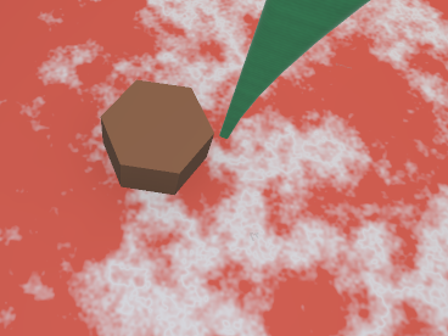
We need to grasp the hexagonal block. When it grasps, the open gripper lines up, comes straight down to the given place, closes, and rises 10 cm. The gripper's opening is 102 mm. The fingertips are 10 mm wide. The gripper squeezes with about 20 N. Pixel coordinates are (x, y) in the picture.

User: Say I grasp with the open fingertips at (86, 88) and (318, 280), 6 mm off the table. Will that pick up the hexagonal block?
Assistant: Yes.
